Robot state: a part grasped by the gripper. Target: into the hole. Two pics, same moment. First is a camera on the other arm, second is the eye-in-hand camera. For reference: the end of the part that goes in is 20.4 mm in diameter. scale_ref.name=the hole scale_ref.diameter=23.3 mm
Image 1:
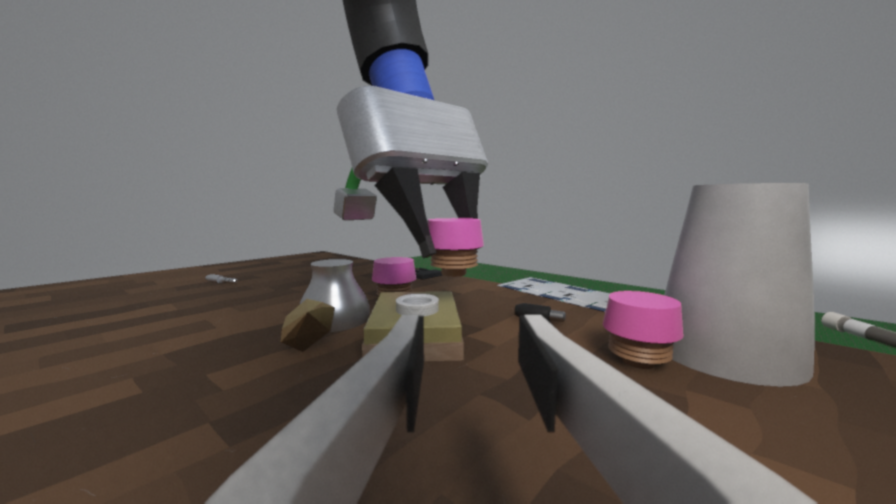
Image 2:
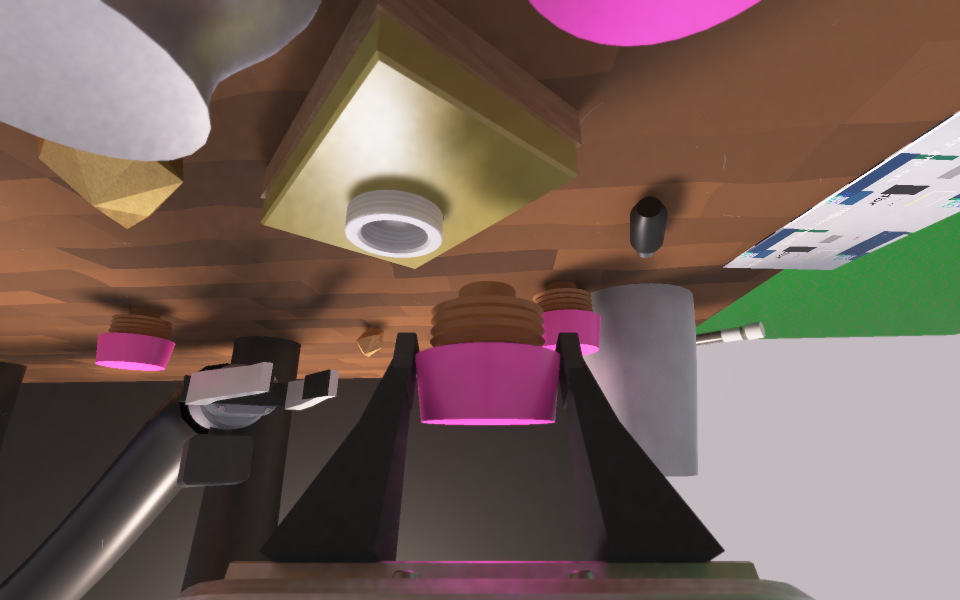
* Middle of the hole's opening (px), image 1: [417, 299]
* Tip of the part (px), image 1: [454, 274]
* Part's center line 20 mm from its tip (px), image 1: [454, 250]
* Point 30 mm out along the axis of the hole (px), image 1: [416, 261]
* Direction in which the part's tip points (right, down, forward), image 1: [0.00, 0.99, 0.15]
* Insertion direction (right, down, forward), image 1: [0.00, 0.99, 0.15]
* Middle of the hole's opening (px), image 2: [394, 238]
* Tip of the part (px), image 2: [487, 290]
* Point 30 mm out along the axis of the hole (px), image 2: [388, 320]
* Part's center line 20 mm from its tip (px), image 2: [487, 346]
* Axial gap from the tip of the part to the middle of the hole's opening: 16.6 mm
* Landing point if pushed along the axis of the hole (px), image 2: [486, 248]
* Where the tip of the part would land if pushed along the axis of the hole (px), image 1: [454, 293]

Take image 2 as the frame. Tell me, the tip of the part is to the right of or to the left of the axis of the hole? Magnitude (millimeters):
33.0 mm right

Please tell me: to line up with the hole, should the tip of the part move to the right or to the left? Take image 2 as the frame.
Left

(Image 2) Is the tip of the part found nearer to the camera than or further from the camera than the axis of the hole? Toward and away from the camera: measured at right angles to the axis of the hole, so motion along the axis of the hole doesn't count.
Further

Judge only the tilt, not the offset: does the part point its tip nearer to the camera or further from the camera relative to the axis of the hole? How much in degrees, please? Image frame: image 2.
0 degrees

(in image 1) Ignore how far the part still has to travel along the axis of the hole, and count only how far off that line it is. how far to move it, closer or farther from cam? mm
closer, 15.3 mm

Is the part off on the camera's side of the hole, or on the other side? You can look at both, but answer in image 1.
the other side
